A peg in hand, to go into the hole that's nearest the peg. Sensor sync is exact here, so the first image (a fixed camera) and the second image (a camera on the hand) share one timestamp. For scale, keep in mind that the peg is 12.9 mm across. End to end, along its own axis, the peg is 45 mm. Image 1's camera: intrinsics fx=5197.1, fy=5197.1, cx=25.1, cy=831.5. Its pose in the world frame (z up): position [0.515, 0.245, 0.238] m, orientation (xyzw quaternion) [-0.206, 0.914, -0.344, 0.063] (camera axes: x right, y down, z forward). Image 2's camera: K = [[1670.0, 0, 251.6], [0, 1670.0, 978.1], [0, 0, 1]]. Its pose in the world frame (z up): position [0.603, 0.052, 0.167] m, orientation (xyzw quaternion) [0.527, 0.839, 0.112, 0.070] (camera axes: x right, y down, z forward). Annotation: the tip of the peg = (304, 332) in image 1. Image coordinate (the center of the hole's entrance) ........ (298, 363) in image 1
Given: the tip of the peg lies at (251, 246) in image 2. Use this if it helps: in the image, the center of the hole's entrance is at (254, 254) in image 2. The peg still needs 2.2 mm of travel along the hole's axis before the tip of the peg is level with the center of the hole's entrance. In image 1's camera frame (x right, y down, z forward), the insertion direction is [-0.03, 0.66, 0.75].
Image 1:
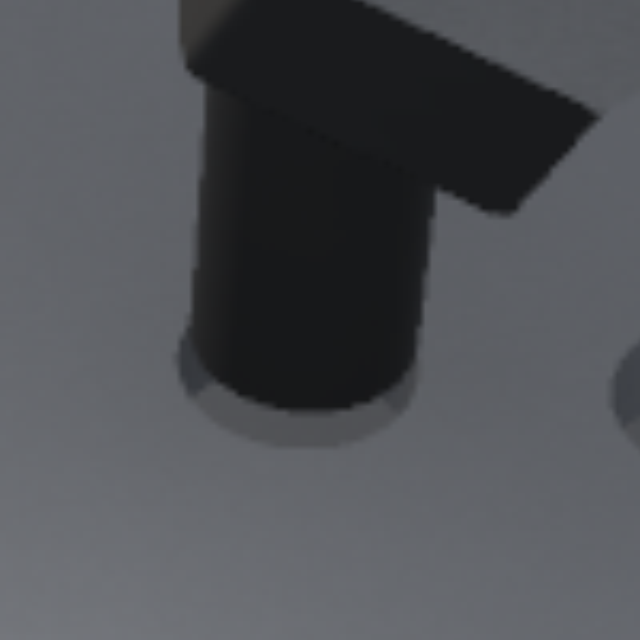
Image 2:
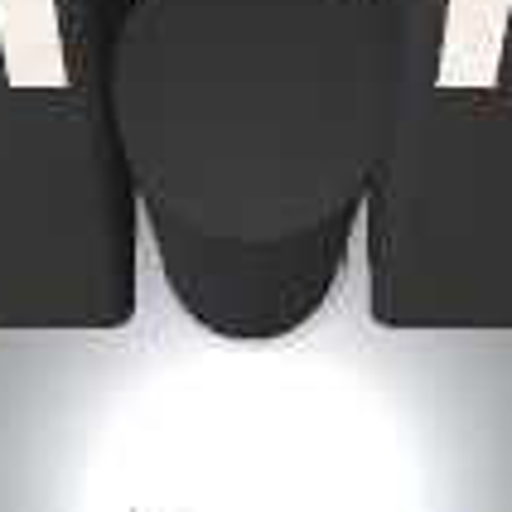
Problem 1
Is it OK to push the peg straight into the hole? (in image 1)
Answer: Yes. It's lined up and straight, so push it straight in.
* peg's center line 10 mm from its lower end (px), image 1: (316, 199)
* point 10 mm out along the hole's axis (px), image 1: (310, 232)
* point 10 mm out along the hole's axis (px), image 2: (254, 231)
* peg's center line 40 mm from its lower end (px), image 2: (252, 116)
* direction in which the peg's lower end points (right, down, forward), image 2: [0.00, -0.26, 0.96]
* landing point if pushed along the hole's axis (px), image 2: (251, 251)
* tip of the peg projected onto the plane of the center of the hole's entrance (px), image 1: (301, 360)
